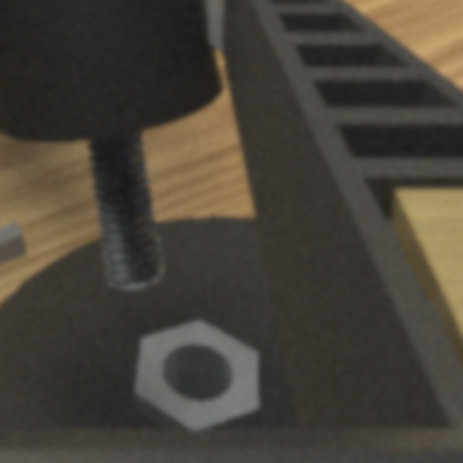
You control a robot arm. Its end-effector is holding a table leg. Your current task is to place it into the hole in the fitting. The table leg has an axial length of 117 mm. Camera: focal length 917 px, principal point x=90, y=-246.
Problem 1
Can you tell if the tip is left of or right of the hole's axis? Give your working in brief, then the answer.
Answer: Tip at x=135, y=277, hole at x=197, y=371
Gap along the axis ≈ 9.5 mm
Pushed straight in, it lands at x=135, y=340
Its miss has a component of 62.9 px left
Scale that way ≈ 7.55 px/mm
Offset = 62.9 / 7.55 = 8.3 mm
=> left
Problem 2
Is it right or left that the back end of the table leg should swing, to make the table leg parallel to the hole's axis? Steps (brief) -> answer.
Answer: Tip at x=135, y=277
30 mm back along its center line: x=100, y=50
If it were straight, that would be at x=137, y=67
The difference has a component of 39.6 px left
At about 7.48 px/mm, that's 39.6 / 7.48 = 5.3 mm
Its back end leans asin(5.3 / 30) = 10° that way, so its tip points right
=> right
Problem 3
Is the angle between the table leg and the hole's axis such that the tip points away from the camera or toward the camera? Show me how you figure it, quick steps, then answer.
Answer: If it were straight, the table leg would be seen about 52° from end-on
It's seen about 66° from end-on
Its back end leans 66 - 52 = 14° away from the camera, so its tip points toward the camera
=> toward
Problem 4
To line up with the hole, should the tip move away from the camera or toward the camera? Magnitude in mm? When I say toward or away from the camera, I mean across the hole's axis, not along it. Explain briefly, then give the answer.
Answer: Tip at x=135, y=277, hole at x=197, y=371
Gap along the axis ≈ 9.5 mm
Pushed straight in, it lands at x=135, y=340
Its miss has a component of 26.5 px away from the camera
Scale that way ≈ 5.96 px/mm
Offset = 26.5 / 5.96 = 4.4 mm
=> toward, 4.4 mm
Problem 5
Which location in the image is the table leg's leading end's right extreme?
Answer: x=163, y=273
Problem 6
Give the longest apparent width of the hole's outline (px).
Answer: 72 px
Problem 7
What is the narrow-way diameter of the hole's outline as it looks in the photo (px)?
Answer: 56 px
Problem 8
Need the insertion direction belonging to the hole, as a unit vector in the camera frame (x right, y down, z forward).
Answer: [0.00, 0.99, 0.15]
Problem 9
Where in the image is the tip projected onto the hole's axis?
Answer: x=198, y=305
